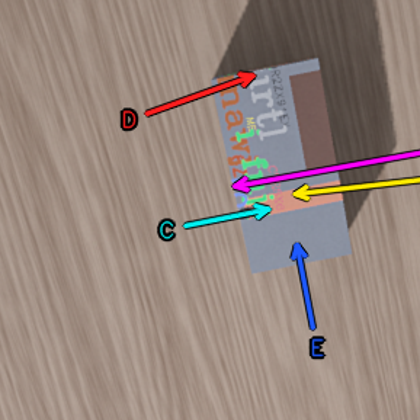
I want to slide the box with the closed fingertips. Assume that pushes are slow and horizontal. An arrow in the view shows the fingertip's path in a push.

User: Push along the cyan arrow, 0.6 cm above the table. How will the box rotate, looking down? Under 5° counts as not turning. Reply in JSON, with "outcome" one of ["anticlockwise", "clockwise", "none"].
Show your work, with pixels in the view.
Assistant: The push goes from (185, 225) to (268, 209).
In the view, it goes mostly right.
The center of mass is at (282, 165).
The push's line passes below the center of mass.
Pushing right, below the center of mass, turns it counterclockwise.
Answer: {"outcome": "anticlockwise"}
